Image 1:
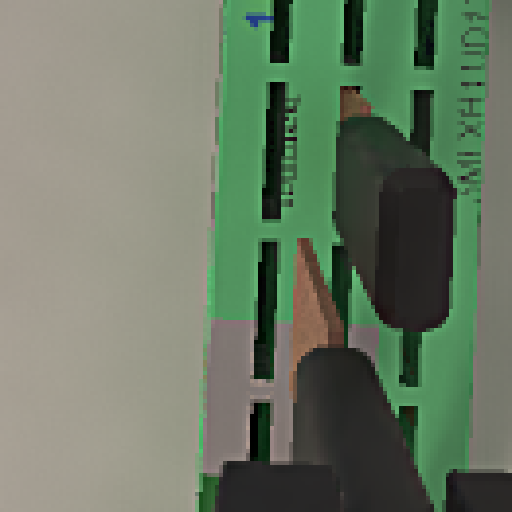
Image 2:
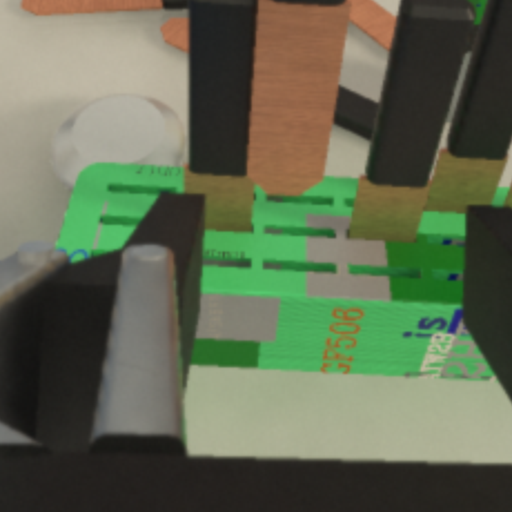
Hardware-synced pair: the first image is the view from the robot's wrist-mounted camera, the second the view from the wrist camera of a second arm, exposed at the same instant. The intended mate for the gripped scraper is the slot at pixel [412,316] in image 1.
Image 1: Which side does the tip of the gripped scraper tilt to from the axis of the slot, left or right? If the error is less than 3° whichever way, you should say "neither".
neither
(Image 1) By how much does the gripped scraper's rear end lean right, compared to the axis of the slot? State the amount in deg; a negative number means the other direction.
0
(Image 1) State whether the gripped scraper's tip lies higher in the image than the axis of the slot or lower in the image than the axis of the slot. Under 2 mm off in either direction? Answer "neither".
Higher
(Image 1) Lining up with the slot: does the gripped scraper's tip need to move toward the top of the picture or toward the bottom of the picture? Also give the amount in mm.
Down, 8.3 mm
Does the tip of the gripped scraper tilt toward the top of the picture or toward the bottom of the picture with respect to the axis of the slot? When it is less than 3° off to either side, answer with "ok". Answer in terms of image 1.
ok
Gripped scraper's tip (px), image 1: (296, 301)
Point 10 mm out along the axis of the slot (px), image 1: (420, 329)
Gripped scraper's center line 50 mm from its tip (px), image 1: (319, 384)
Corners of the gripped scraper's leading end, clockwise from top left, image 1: (294, 272), (300, 272), (298, 331), (291, 330)
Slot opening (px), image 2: (300, 199)
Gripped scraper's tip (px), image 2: (282, 193)
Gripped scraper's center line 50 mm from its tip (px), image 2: (298, 61)
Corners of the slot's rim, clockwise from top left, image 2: (265, 193), (334, 197), (334, 205), (265, 201)
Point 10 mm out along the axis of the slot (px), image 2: (302, 179)
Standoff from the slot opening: 29.6 mm
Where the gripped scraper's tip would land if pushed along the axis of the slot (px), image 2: (275, 256)
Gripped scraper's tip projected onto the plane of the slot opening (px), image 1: (286, 265)
